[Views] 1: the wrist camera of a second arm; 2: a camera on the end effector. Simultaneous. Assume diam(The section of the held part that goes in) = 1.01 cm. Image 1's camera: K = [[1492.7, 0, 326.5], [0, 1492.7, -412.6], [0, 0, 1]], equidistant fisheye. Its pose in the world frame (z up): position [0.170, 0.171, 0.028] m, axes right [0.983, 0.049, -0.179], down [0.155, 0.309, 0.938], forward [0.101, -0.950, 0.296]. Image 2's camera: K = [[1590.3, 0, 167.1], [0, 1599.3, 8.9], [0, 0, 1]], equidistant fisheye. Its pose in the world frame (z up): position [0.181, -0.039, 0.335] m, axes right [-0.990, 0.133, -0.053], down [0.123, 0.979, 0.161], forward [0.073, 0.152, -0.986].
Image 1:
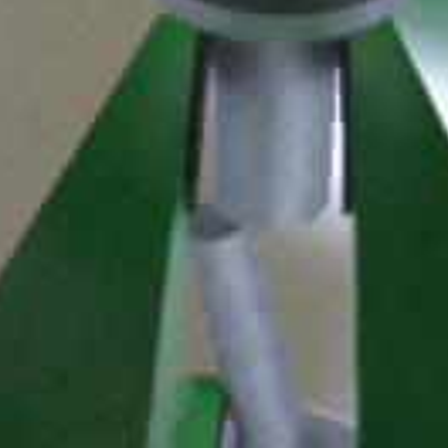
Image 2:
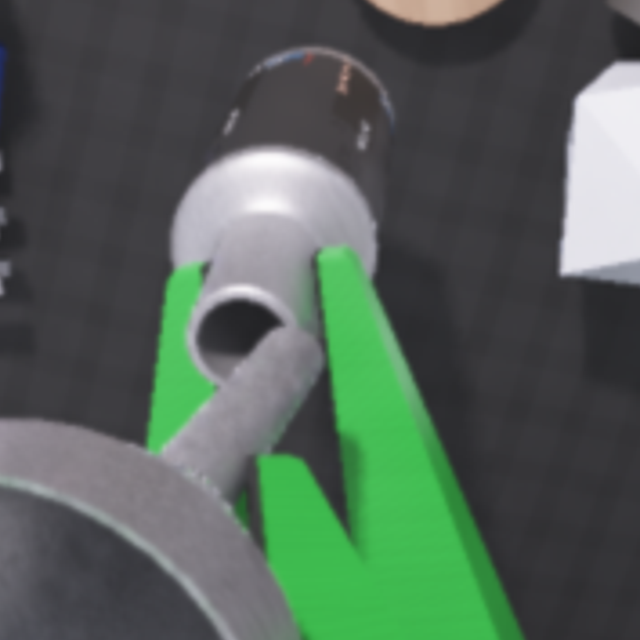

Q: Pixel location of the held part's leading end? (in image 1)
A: (213, 219)

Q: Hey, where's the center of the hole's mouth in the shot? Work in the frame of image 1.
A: (268, 195)

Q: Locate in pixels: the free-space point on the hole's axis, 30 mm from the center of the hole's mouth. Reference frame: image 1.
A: (262, 365)

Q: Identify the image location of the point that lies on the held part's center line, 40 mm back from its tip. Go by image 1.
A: (269, 425)

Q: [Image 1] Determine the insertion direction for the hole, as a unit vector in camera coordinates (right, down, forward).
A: [0.05, -0.96, -0.28]

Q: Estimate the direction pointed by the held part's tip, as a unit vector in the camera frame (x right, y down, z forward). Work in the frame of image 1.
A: [-0.15, -0.94, -0.31]

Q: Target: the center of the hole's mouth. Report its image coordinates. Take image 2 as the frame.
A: (242, 342)

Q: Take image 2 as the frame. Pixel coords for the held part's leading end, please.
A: (292, 356)

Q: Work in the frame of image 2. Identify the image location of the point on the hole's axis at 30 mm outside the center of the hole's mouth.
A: (205, 452)

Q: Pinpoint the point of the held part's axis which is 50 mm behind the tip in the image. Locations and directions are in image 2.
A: (137, 555)

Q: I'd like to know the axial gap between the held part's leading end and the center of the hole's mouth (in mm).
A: 3 mm

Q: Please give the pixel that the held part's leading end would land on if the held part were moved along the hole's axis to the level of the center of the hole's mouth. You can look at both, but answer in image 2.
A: (294, 345)

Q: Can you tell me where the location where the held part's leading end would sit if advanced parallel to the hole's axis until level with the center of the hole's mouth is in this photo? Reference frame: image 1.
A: (214, 199)

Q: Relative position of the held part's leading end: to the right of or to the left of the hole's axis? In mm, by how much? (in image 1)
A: Left, 7 mm

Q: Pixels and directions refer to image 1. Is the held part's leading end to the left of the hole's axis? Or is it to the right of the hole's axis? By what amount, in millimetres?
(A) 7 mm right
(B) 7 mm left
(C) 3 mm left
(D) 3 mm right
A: B
